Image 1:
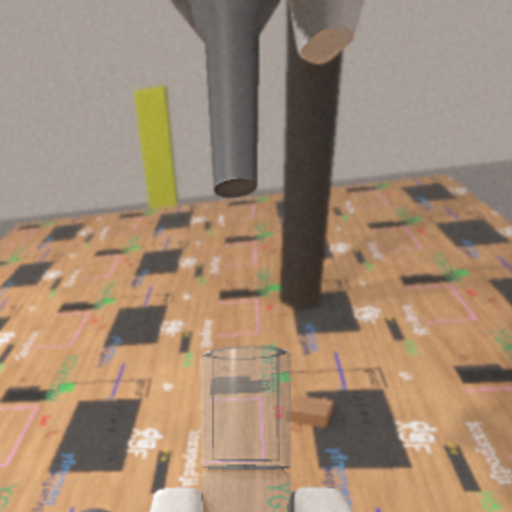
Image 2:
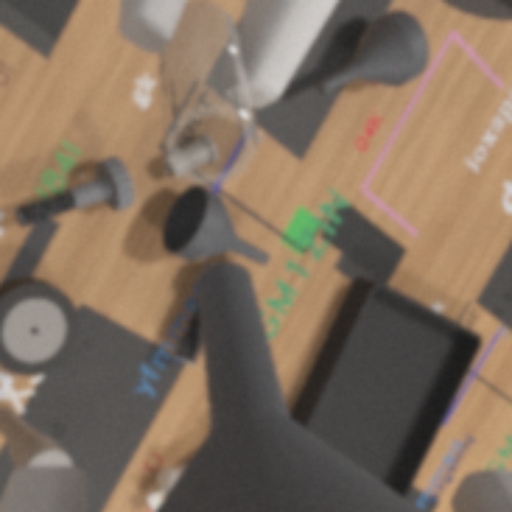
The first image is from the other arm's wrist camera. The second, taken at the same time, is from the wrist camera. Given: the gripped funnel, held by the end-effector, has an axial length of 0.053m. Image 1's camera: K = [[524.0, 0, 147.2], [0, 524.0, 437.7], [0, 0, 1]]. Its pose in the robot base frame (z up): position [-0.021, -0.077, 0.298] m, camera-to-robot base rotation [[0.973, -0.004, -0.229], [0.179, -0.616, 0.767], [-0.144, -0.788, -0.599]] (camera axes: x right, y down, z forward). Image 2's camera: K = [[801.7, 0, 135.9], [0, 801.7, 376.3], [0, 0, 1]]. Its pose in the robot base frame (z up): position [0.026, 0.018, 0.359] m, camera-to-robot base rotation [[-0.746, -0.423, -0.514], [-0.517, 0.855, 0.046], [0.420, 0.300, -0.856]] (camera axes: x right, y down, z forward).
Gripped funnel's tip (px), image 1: (235, 188)
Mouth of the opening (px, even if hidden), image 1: (245, 353)
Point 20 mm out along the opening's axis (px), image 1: (244, 214)
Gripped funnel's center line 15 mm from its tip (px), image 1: (233, 85)
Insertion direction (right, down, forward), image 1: [0.00, 1.00, 0.00]
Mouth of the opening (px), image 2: (210, 146)
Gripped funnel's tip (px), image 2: (224, 282)
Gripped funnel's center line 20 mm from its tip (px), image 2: (248, 415)
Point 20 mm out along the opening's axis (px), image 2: (222, 242)
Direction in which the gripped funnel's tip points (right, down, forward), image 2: [-0.05, -0.75, 0.66]
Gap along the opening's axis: 24.7 mm
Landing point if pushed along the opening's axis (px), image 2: (208, 159)
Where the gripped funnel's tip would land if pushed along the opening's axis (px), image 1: (235, 355)
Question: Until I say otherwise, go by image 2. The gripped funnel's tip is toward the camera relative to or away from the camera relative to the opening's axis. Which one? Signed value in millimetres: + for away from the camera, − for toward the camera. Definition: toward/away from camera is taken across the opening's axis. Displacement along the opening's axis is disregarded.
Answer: 2.1
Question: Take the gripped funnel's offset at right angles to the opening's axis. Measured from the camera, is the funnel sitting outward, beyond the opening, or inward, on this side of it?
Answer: Outward
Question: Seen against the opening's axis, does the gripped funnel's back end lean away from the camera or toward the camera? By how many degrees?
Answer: 0°
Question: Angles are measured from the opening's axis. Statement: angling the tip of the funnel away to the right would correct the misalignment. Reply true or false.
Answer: true
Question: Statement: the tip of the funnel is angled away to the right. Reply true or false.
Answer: false
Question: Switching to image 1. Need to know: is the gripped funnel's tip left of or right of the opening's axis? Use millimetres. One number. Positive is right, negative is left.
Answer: -1.3
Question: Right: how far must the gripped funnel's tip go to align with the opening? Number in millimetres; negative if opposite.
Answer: 1.3
